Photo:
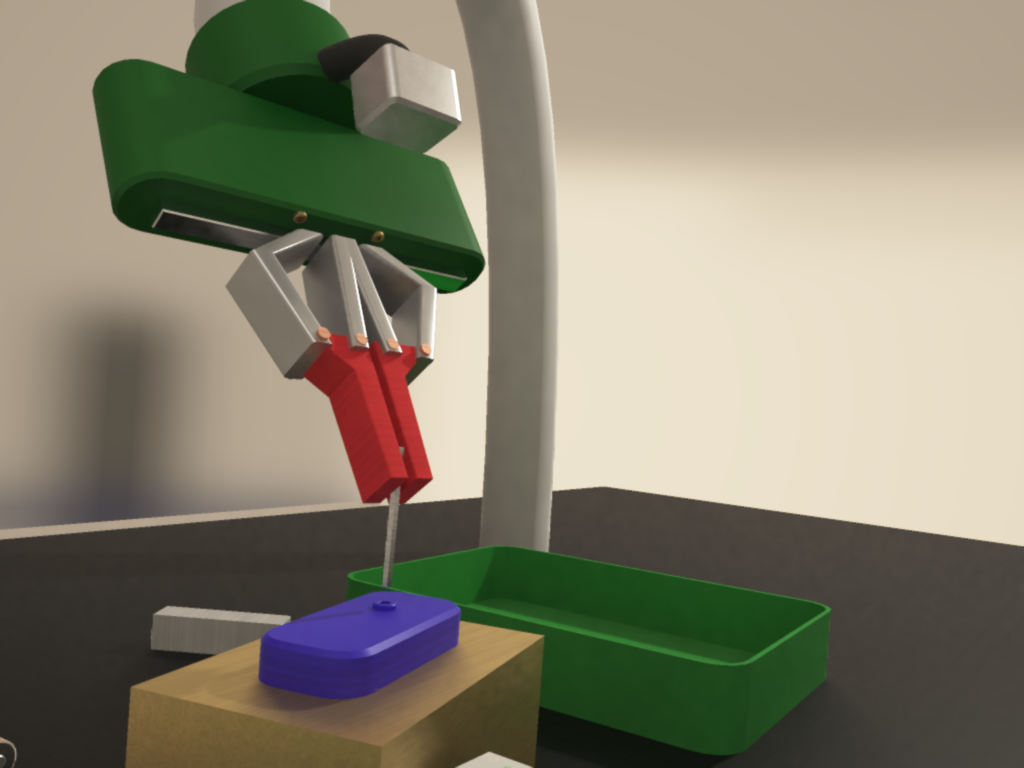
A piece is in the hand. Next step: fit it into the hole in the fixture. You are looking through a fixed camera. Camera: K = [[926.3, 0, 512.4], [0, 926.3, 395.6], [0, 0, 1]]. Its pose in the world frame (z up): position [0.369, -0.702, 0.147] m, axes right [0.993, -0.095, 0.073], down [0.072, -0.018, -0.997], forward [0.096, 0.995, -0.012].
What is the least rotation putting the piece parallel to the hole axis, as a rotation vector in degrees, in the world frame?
[2, -1, 0]

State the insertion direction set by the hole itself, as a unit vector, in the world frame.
[0.00, 0.00, -1.00]

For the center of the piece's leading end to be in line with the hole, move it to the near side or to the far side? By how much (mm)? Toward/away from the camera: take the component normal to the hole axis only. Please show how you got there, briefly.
Tip at (386, 586), hole at (384, 602)
Gap along the axis ≈ 5.4 mm
Pushed straight in, it lands at (385, 602)
Its miss has a component of 0.1 px to the near side
Scale that way ≈ 0.73 px/mm
Offset = 0.1 / 0.73 = 0.1 mm
Final answer: Far side, 0.1 mm
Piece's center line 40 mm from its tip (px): (397, 465)
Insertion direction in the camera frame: [-0.07, 1.00, 0.01]
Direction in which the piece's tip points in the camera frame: [-0.09, 1.00, -0.03]
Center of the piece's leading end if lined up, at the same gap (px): (385, 586)
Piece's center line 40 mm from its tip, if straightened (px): (395, 465)
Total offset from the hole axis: 0.2 mm
